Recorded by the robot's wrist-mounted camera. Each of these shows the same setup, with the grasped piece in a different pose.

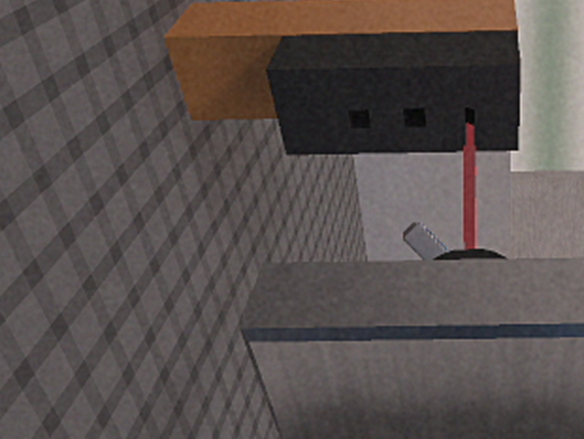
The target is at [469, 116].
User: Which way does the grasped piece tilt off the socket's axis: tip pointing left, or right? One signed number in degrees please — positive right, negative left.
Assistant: 0
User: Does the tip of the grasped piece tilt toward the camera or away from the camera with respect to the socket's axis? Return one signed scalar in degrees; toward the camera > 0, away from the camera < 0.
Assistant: 0

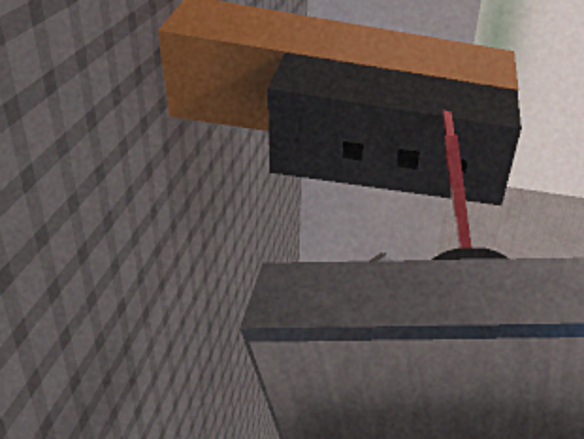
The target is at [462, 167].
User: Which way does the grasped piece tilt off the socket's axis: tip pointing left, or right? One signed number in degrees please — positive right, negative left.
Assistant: -6
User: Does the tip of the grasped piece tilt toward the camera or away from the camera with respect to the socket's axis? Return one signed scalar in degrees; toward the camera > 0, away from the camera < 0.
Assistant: 4

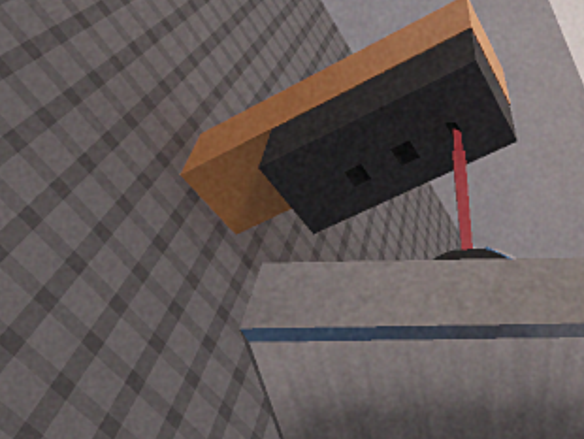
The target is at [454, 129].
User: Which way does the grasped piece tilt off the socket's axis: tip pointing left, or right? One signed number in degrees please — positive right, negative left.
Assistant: 0
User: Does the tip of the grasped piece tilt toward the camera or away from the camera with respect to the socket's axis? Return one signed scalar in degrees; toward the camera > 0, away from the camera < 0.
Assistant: 0

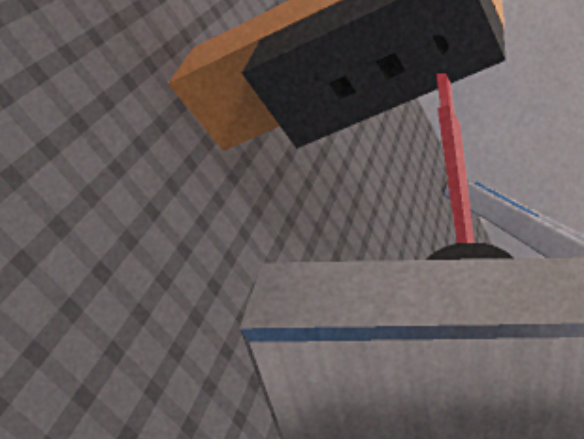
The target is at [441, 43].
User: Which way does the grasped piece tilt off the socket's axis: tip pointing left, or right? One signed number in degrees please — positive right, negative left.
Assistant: -8
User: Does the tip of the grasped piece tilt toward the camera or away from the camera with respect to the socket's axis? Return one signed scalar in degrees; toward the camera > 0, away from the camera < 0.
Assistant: 14

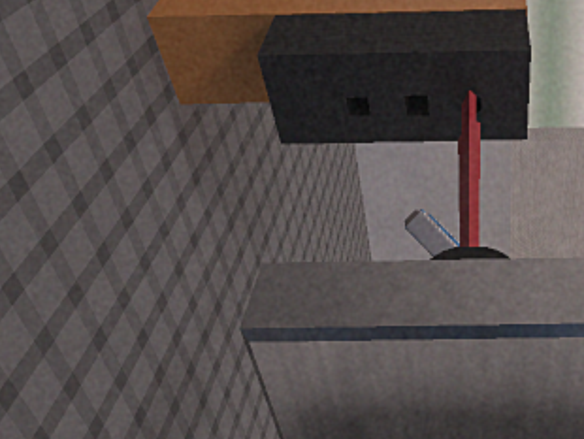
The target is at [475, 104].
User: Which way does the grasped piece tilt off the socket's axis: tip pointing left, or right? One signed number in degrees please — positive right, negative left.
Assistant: 0
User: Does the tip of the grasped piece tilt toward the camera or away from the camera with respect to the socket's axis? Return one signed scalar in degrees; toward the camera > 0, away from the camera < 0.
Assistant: 5

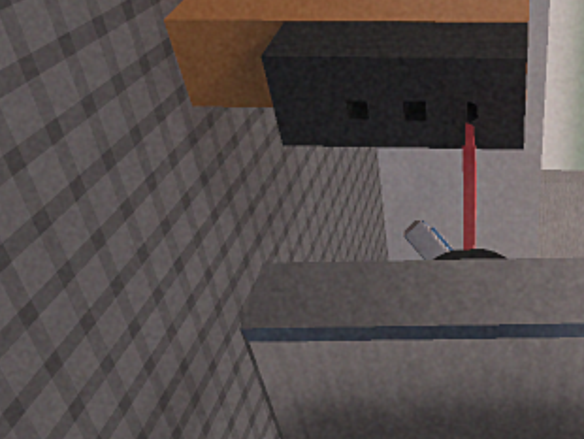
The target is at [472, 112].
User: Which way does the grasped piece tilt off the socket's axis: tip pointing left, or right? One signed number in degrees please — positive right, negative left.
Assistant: -4
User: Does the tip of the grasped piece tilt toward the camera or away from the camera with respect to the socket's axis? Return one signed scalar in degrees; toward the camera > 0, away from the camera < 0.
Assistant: -1

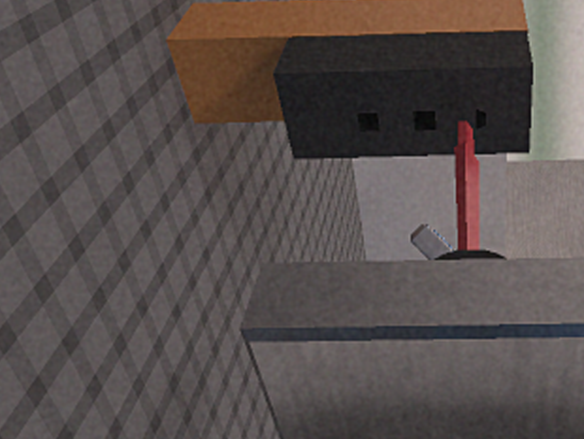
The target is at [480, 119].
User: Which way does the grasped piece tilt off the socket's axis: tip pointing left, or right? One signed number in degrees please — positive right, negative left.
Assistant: 0
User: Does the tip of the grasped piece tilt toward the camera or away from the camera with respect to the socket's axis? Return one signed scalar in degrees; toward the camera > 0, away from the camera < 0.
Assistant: 0

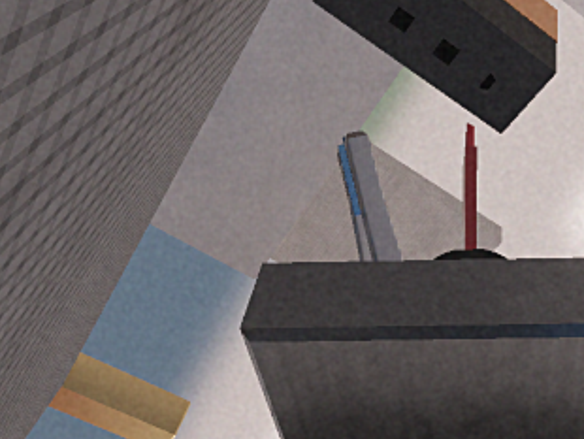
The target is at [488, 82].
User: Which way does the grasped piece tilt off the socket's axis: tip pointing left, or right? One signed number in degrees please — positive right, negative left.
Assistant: -5
